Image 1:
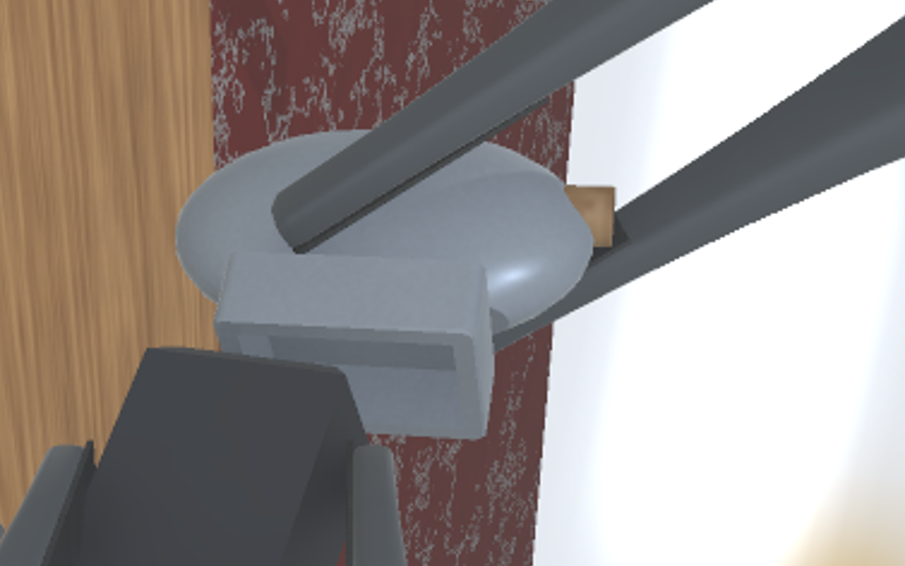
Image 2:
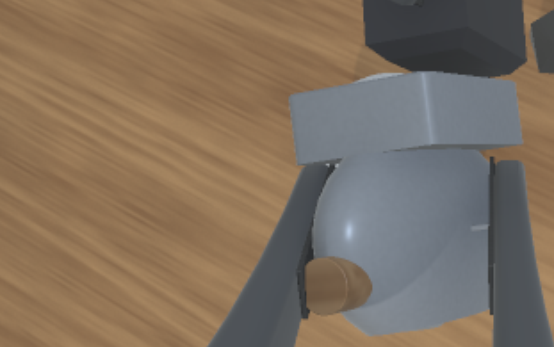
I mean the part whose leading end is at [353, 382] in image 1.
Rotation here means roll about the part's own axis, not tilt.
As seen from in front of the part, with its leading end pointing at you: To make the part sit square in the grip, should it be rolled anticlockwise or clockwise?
Anticlockwise
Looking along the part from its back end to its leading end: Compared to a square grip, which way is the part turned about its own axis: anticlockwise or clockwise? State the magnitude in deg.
Anticlockwise, 24.3 deg
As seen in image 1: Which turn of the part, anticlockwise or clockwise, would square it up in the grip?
Anticlockwise
